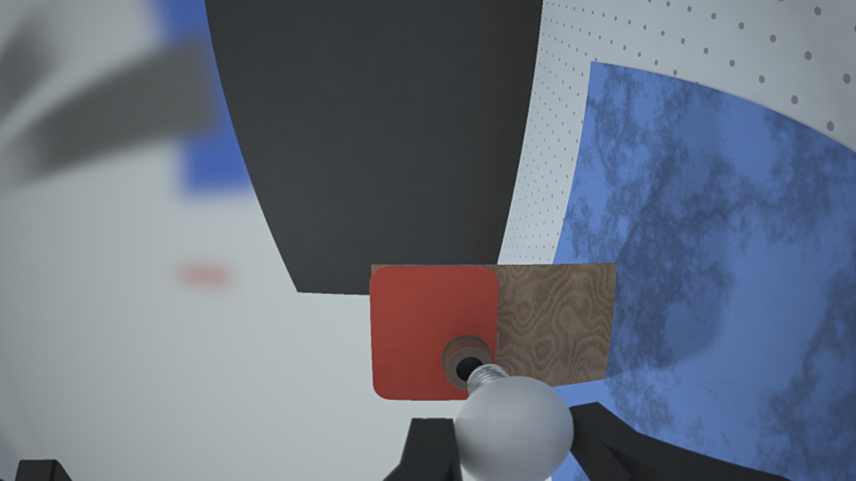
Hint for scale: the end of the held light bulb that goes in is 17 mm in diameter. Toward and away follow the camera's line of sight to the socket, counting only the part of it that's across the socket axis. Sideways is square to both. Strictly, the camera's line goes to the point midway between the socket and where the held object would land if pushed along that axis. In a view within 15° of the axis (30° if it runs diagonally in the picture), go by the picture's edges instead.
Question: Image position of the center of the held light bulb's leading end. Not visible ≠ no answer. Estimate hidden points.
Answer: [488, 382]

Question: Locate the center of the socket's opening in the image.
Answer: [470, 369]

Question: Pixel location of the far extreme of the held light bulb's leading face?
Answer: [493, 398]

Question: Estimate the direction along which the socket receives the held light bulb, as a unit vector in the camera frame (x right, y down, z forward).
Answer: [0.00, -0.01, 1.00]

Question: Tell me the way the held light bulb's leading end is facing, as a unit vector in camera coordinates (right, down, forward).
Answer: [-0.01, 0.02, 1.00]

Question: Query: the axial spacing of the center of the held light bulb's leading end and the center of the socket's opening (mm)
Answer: 76 mm

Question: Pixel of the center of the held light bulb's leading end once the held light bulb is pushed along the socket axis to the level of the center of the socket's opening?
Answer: [465, 328]

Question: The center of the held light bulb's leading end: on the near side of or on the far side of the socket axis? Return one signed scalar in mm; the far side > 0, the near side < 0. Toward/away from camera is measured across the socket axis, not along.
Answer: -28

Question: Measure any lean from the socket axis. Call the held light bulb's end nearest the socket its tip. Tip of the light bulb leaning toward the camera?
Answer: No

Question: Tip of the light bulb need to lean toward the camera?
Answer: Yes

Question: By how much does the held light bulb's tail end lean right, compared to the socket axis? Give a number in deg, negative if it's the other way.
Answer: +1
